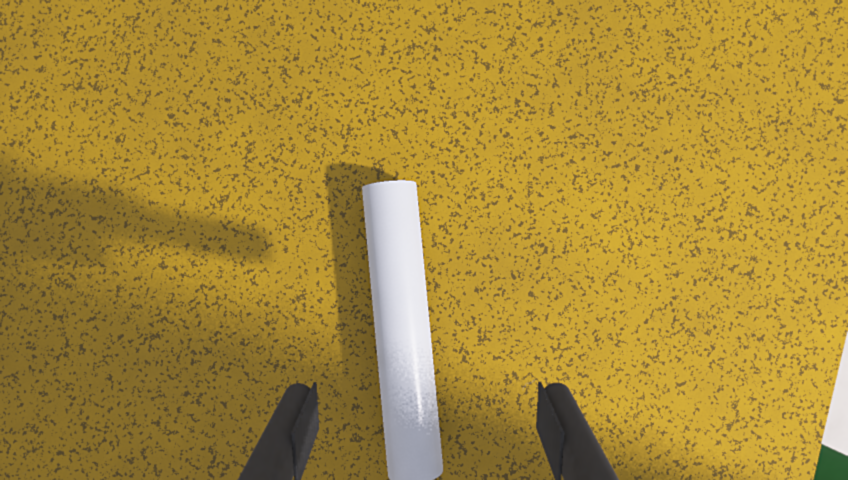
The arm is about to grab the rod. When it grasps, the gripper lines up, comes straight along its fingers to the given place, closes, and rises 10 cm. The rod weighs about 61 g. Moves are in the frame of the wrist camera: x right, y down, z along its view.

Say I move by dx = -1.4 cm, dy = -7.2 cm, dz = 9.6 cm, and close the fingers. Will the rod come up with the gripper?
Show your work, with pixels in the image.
Open fingertips: [331, 188] and [461, 187]
Their height above the table: 1.0 cm
Way in: clear.
The fingers overlap it by 1.7 cm from their tips.
Width at the pads: 2.5 cm
Once gripped, the pads press on it head-on.
Weight: about 61 g
Center of mass: [402, 326]
The pads can hold that.
Answer: Yes.

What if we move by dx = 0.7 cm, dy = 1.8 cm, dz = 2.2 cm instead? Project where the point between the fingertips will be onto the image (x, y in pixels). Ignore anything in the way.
[448, 436]

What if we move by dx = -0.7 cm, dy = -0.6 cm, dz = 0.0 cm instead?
[403, 383]
